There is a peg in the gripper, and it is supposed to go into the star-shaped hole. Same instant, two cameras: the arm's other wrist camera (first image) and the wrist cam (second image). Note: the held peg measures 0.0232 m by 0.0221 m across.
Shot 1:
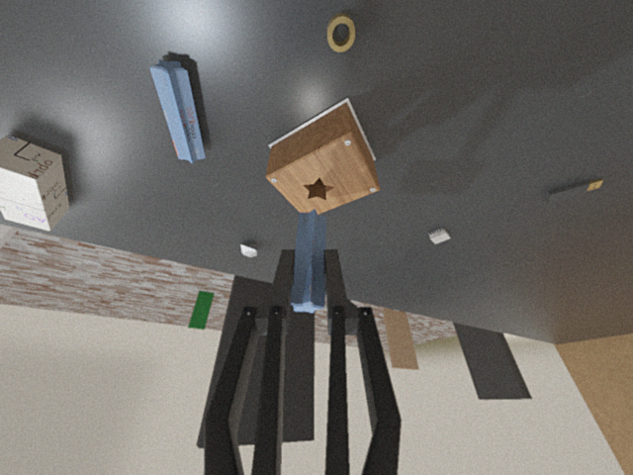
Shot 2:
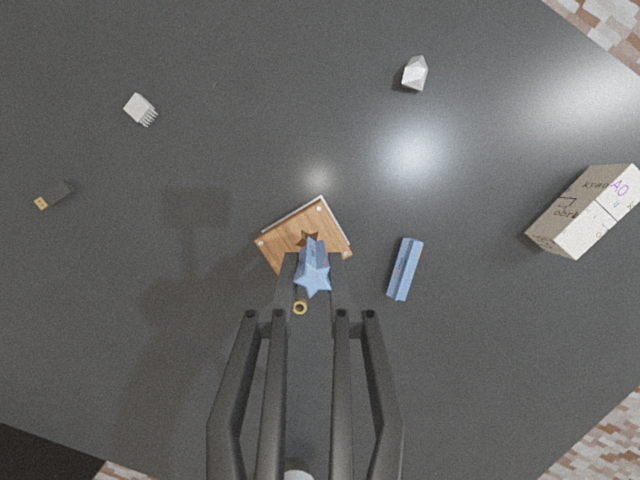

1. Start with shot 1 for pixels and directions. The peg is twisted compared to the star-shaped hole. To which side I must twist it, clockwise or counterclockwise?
Counterclockwise
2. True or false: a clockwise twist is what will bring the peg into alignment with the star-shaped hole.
False
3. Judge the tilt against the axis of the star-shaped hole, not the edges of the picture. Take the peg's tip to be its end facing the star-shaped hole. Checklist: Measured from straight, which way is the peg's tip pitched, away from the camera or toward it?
The tip is pitched 2° toward the camera.
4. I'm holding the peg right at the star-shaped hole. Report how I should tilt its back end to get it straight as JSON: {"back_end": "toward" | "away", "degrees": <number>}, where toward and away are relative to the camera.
{"back_end": "toward", "degrees": 2}
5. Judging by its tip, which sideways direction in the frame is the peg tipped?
Right
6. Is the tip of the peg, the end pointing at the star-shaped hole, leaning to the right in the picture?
Yes
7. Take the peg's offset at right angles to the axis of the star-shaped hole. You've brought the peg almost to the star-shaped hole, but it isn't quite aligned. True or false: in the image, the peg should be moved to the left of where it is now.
False
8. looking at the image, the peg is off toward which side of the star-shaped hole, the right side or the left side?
the left side
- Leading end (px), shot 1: (311, 216)
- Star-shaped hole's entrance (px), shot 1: (318, 190)
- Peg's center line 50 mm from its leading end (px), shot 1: (308, 270)
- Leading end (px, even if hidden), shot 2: (313, 247)
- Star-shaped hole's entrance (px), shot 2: (308, 242)
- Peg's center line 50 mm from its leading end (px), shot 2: (313, 265)
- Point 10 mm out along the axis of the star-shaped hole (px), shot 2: (308, 244)
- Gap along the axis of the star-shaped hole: 29.4 mm
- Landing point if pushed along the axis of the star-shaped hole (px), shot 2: (314, 239)
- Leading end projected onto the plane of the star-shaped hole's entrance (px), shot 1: (312, 191)
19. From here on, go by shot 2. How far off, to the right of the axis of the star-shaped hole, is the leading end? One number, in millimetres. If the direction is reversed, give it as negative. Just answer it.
5.3
